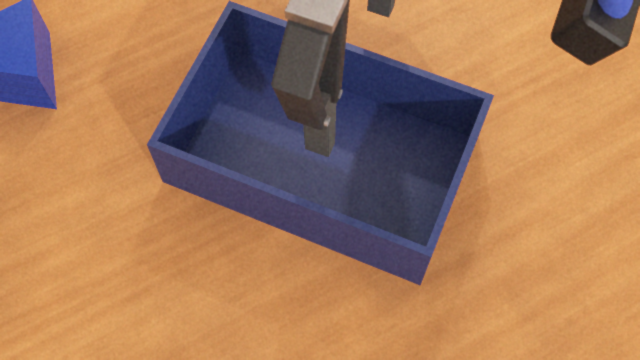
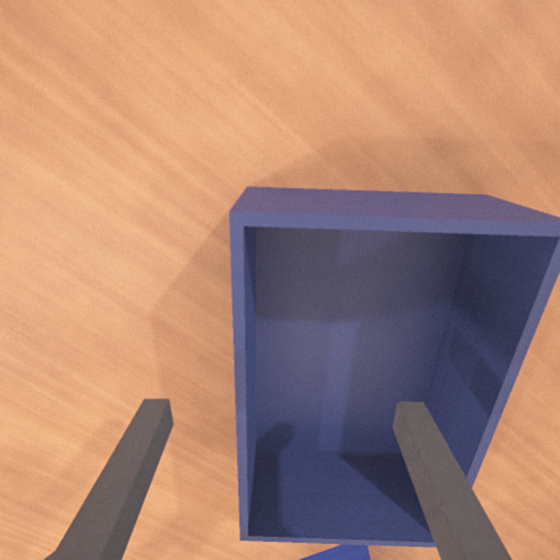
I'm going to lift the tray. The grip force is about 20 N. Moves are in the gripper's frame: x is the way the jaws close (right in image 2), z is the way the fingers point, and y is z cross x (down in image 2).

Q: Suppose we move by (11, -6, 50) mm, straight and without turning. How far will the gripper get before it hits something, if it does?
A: About 47 mm

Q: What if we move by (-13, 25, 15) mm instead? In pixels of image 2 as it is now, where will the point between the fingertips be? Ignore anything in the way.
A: (253, 428)

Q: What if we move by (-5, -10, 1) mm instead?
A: (268, 391)

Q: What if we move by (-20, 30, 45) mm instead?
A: (246, 391)
